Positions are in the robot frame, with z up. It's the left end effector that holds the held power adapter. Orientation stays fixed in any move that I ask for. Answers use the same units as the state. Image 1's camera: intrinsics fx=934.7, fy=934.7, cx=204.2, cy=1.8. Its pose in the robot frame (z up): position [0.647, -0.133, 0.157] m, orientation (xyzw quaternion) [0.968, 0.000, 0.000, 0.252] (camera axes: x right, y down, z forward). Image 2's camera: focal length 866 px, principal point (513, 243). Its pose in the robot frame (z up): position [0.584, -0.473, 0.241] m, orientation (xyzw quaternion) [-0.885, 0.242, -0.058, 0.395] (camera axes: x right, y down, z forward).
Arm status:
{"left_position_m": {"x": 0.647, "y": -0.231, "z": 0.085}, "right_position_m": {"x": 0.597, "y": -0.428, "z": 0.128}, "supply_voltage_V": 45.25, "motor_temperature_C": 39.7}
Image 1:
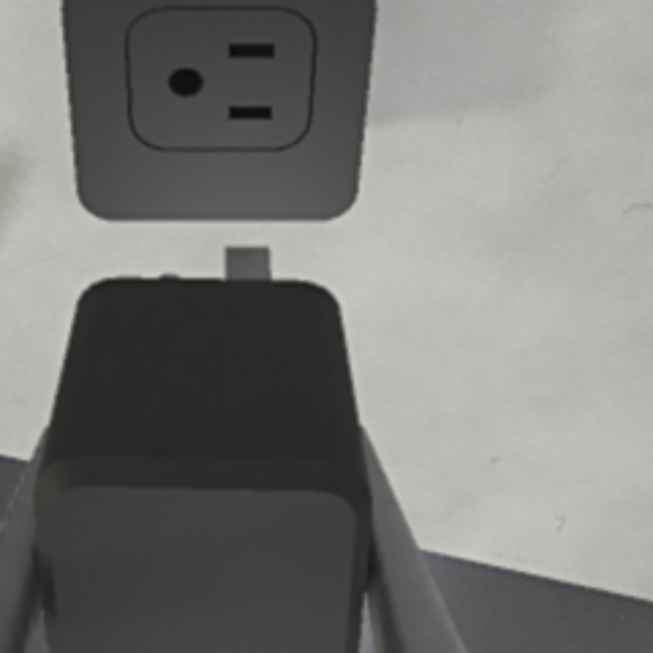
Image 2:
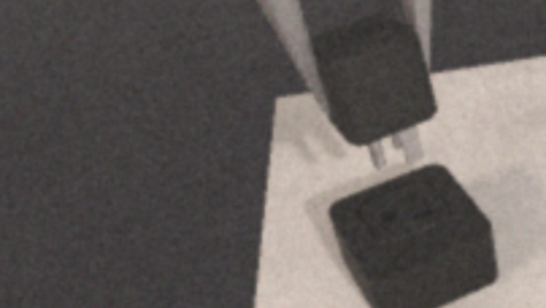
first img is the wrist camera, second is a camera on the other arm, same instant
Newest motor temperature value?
39.7 C

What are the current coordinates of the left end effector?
{"x": 0.647, "y": -0.231, "z": 0.085}

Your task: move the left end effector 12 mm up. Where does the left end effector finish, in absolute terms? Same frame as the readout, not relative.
{"x": 0.647, "y": -0.231, "z": 0.097}
